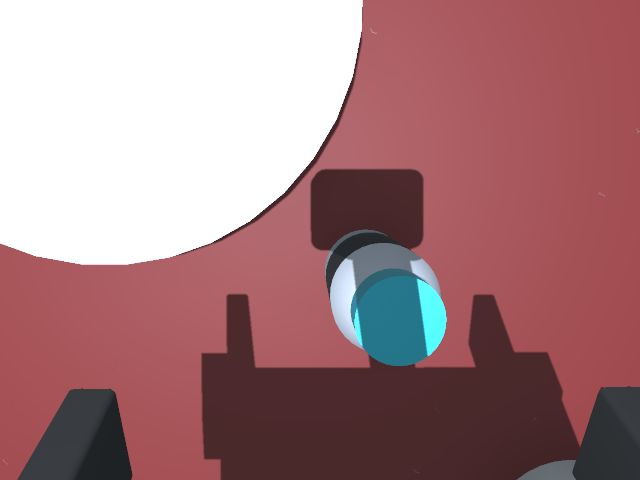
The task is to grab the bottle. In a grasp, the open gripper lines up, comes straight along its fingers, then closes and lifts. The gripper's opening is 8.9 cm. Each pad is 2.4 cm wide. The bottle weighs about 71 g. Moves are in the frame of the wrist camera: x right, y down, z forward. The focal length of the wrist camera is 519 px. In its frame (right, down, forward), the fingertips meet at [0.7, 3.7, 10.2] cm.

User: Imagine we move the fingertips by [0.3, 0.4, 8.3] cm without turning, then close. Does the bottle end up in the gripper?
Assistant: No
